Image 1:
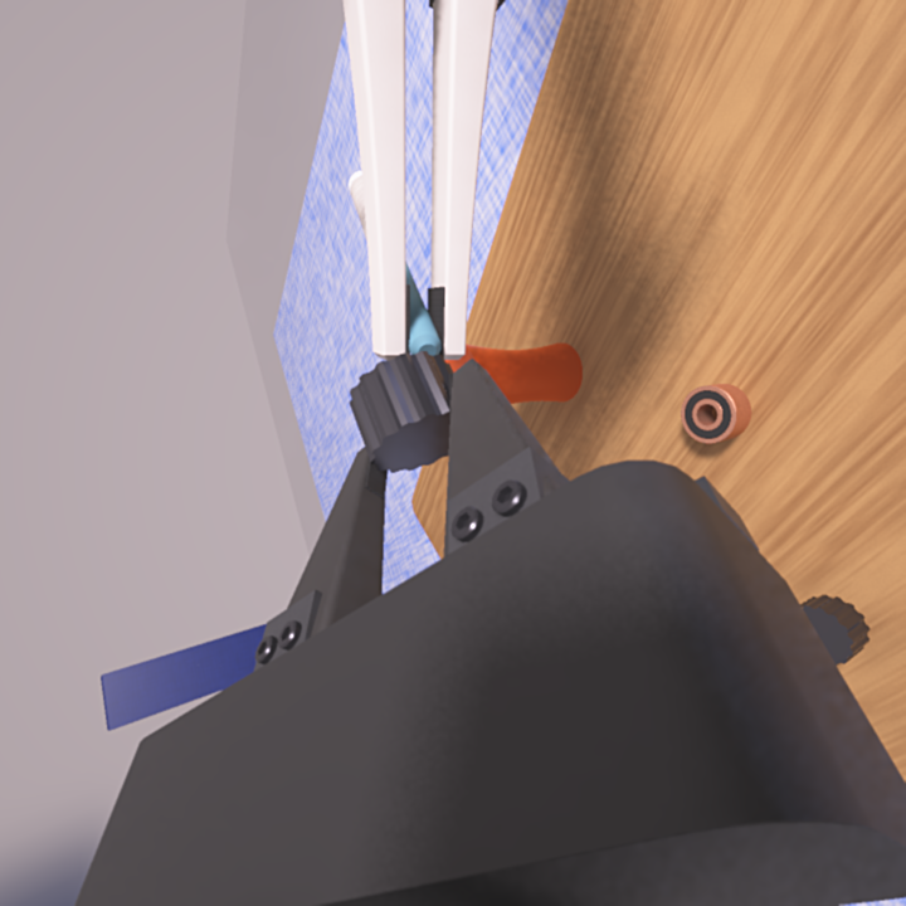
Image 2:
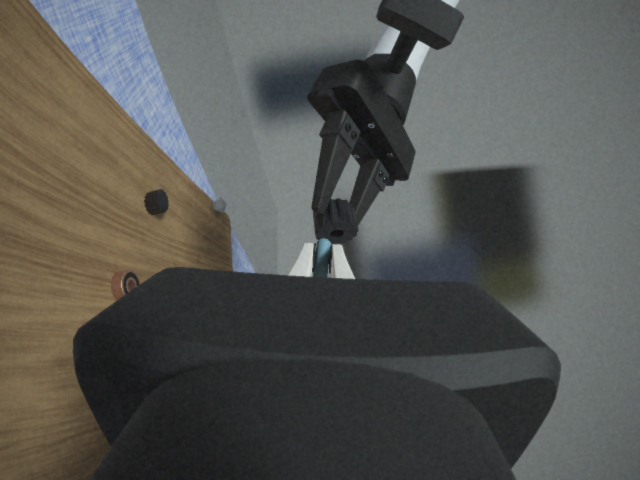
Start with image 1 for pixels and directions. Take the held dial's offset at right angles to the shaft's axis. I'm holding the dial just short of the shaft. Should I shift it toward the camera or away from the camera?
I should shift it toward the camera.
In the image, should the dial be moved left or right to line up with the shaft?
Right
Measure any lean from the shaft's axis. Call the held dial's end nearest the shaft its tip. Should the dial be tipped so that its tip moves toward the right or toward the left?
Its tip should move toward the right.
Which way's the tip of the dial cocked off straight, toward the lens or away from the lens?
Toward
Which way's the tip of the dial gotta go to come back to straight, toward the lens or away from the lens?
Away
